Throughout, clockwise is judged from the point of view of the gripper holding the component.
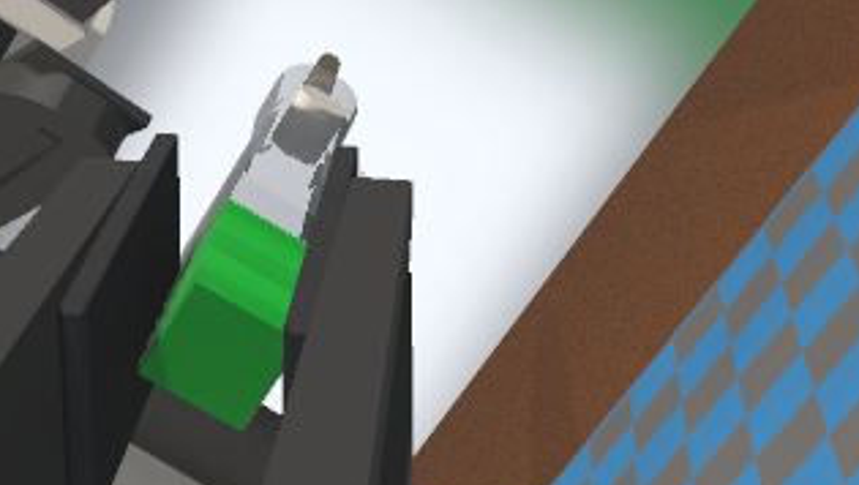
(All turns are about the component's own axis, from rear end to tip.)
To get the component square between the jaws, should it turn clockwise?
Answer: no

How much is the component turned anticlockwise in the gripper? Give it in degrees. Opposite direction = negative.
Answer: -29
